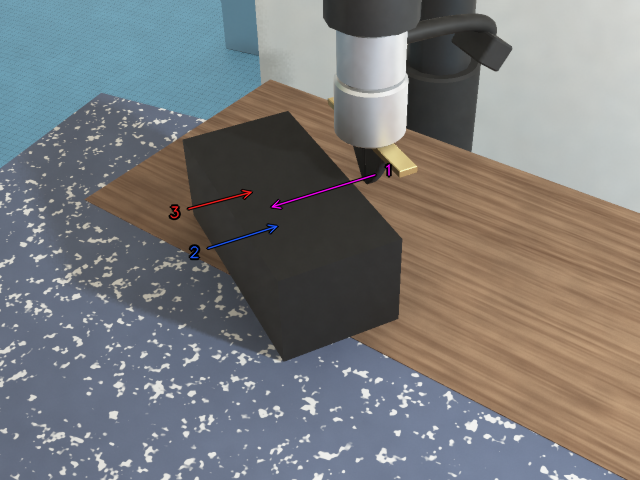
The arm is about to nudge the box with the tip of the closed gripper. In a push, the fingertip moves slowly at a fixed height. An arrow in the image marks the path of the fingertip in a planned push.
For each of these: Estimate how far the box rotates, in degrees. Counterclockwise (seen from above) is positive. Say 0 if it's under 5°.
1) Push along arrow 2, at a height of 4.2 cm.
0
